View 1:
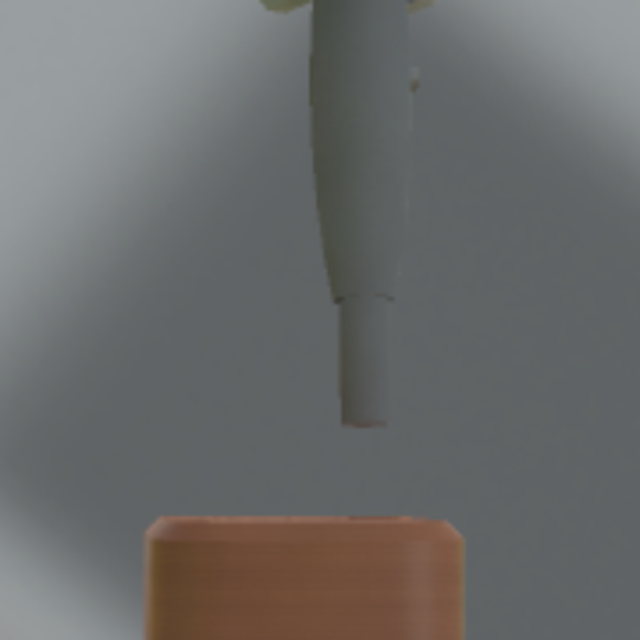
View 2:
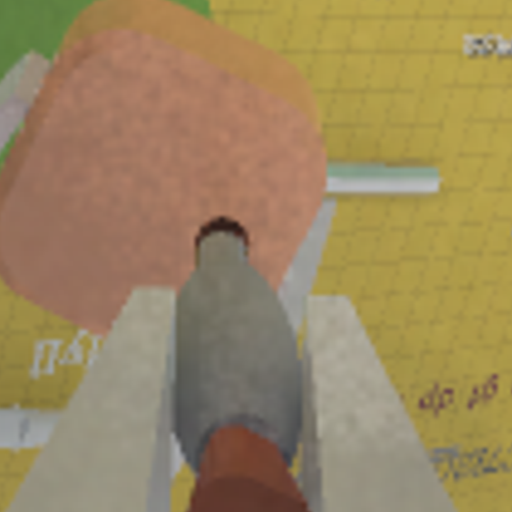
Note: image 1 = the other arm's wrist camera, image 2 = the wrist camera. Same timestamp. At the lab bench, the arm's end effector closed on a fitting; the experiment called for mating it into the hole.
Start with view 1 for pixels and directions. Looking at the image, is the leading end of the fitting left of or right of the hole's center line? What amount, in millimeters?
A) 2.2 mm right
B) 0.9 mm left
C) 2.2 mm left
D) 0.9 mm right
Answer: B

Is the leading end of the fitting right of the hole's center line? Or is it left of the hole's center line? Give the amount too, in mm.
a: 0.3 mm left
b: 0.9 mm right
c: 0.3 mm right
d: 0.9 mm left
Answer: d

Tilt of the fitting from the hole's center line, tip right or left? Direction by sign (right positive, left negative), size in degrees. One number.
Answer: 1

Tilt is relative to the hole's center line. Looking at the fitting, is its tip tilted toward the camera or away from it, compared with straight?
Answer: toward

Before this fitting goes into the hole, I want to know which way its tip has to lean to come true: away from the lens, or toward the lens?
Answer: Away from the lens

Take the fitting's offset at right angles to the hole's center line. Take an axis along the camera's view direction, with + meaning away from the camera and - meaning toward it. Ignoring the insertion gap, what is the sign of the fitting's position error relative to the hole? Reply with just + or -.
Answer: +

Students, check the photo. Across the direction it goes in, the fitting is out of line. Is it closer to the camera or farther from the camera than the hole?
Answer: Farther

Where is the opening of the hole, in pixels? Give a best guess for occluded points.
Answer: [375, 519]

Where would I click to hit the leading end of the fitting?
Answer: [365, 424]

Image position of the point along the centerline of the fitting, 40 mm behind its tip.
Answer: [359, 18]

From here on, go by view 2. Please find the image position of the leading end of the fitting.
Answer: [221, 258]

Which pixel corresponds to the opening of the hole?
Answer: [222, 244]

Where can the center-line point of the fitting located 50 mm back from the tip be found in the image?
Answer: [240, 441]

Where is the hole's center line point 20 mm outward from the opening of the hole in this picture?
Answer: [221, 313]

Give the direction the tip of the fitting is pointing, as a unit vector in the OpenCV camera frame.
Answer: [0.02, -0.07, 1.00]

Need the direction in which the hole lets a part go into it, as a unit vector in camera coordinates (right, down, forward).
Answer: [0.05, -0.14, 0.99]

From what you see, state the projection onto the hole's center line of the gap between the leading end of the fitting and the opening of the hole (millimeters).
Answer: 8.9 mm

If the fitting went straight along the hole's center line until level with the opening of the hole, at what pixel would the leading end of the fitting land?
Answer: [221, 229]

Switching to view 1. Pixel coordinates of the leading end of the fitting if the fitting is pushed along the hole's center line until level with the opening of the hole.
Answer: [365, 518]

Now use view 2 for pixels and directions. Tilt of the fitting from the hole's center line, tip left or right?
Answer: Left

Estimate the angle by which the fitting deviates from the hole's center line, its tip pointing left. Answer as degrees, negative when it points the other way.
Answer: 2
